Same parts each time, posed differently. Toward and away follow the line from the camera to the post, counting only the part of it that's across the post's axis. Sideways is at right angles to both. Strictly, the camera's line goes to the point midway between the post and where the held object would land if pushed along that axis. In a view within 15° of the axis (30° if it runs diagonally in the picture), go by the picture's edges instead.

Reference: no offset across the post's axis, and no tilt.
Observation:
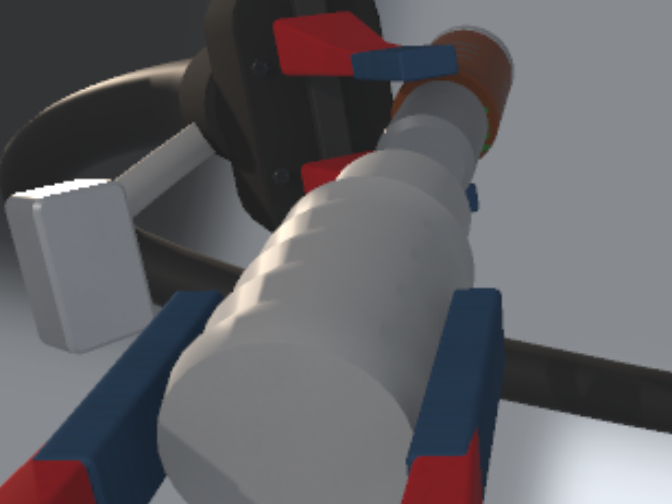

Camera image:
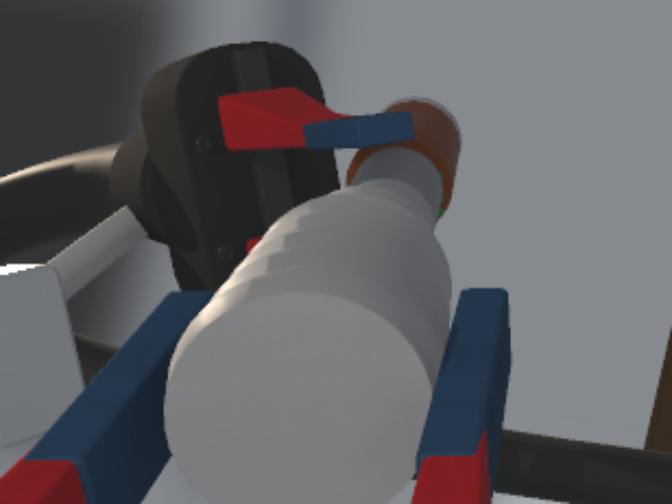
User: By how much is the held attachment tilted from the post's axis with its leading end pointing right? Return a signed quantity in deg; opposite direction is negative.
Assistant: -0.1

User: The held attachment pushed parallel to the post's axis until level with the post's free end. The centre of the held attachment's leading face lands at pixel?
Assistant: (382, 210)

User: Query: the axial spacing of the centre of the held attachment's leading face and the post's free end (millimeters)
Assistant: 25 mm

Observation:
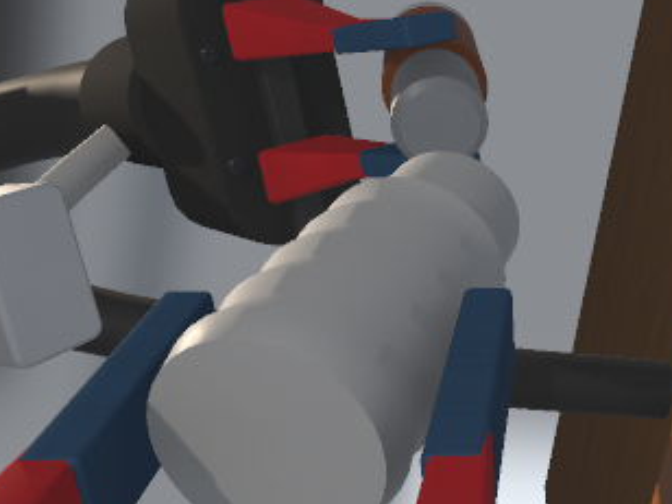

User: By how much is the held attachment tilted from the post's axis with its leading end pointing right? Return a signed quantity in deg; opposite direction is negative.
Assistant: 21.8

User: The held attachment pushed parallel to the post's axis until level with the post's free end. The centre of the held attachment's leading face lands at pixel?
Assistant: (443, 153)

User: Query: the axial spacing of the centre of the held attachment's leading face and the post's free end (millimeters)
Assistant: 36 mm

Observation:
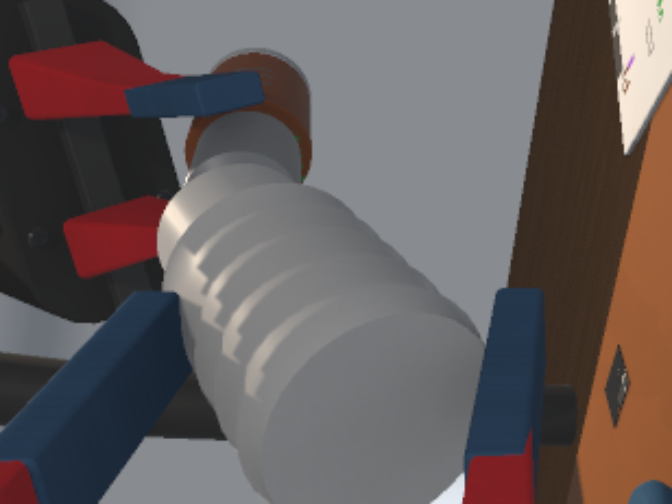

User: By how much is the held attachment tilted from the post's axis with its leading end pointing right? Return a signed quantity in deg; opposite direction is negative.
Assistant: -17.5

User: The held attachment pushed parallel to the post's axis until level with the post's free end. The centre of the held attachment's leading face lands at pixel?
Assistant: (241, 207)

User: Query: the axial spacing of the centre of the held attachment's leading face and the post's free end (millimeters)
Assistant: 12 mm

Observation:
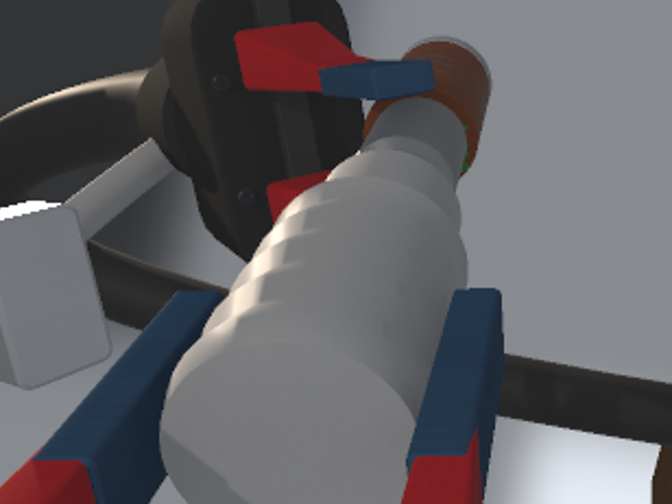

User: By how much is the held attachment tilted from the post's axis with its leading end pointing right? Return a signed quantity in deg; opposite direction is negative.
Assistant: 0.1

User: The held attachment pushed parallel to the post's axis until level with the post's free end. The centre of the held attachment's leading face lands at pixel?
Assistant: (400, 190)

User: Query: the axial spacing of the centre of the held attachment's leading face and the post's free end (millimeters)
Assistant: 12 mm

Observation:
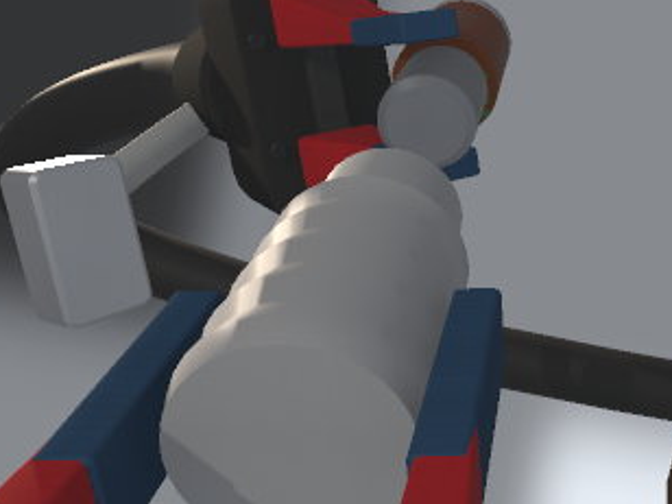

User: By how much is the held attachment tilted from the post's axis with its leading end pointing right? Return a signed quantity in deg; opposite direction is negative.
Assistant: -1.1

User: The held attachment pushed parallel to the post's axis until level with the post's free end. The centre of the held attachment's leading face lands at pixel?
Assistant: (417, 157)

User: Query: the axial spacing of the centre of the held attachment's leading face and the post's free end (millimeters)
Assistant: 30 mm

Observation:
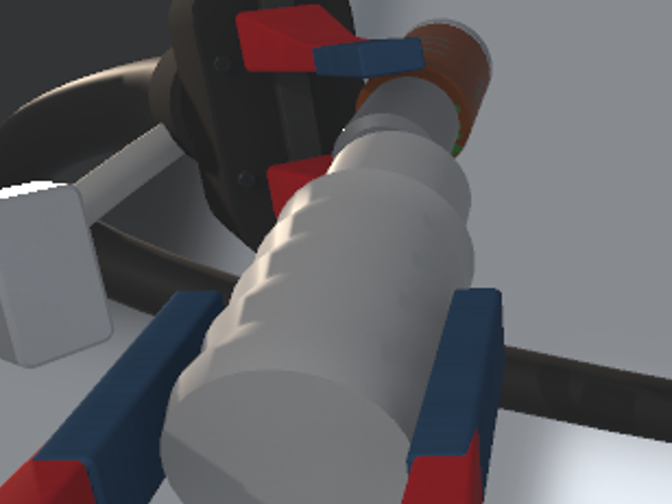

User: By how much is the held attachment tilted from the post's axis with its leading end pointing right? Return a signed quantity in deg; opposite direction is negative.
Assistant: -2.6

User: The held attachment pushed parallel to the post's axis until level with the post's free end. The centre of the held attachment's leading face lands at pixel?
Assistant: (410, 173)

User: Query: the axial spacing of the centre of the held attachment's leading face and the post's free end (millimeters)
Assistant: 11 mm

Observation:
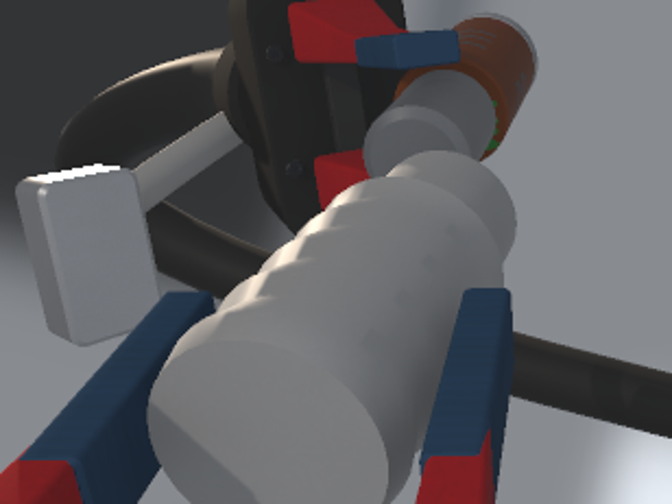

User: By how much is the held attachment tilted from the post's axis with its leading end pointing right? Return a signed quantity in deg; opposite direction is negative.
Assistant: 5.2

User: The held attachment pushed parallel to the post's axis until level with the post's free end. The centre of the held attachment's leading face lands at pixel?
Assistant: (458, 198)

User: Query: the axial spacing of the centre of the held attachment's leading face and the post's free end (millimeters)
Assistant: 9 mm
